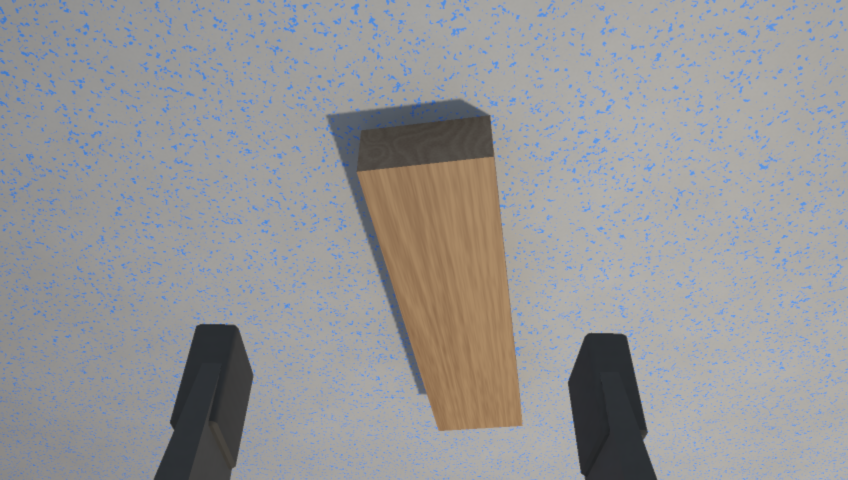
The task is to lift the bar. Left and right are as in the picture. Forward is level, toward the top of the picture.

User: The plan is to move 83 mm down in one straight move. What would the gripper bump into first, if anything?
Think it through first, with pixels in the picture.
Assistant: Path of the gripper's tip: (411, 354) to (419, 57)
Height above the table: 106 mm to 23 mm
Nothing is in the way.
Answer: Nothing

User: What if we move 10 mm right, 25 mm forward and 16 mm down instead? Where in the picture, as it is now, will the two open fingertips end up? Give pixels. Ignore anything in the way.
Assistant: (299, 165) and (654, 175)

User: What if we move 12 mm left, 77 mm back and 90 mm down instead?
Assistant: (306, 242) and (465, 246)

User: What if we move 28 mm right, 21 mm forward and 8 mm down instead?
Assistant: (422, 232) and (784, 241)

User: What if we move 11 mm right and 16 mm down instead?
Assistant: (327, 271) and (625, 278)

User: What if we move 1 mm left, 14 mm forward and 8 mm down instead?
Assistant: (235, 257) and (580, 265)

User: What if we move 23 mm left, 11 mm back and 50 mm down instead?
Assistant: (193, 182) and (432, 188)
